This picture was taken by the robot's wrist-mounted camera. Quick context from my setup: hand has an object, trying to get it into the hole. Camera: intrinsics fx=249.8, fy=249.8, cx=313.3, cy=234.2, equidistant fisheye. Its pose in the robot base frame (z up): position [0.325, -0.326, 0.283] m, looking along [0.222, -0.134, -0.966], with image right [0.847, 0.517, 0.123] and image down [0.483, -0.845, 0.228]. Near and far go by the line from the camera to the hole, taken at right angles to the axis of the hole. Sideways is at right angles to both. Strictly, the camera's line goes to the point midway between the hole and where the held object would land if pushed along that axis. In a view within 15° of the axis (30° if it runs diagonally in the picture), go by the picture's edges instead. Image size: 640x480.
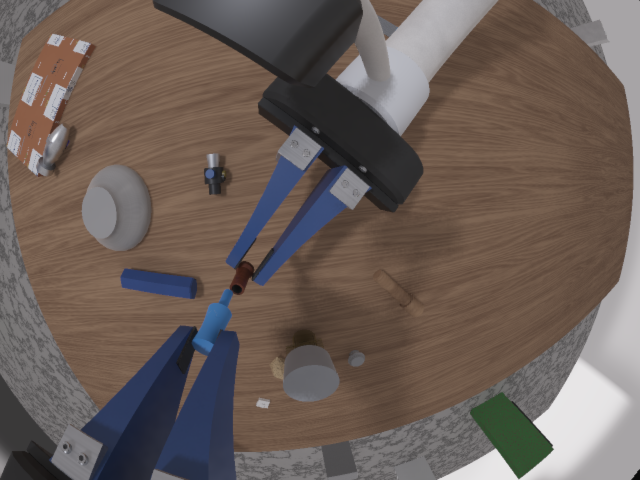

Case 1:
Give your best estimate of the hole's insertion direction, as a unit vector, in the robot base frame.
[0.00, 0.23, -0.97]

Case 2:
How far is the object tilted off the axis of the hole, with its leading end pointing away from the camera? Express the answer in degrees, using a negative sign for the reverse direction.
-2.6

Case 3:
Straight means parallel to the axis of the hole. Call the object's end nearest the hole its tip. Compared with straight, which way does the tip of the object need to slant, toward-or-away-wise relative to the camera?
Away from the camera

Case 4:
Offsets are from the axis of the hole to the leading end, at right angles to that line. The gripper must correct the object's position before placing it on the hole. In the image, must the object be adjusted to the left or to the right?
To the right

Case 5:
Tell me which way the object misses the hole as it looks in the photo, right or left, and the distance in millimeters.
Left, 3.6 millimeters

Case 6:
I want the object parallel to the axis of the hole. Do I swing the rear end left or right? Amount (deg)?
0.0°

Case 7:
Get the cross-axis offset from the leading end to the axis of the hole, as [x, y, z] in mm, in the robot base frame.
[3.5, 1.7, 0.4]

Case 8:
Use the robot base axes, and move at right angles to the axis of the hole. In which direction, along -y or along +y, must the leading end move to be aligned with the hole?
+y

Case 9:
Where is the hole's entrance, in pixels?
[236, 289]

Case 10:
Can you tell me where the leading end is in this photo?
[228, 292]

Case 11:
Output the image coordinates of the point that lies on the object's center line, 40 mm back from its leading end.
[205, 346]

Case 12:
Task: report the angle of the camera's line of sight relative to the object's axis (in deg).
45.1°

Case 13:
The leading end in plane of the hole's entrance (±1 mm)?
no

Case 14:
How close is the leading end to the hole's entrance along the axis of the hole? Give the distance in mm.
4.2 mm

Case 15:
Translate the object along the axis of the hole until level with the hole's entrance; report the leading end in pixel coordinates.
[230, 288]
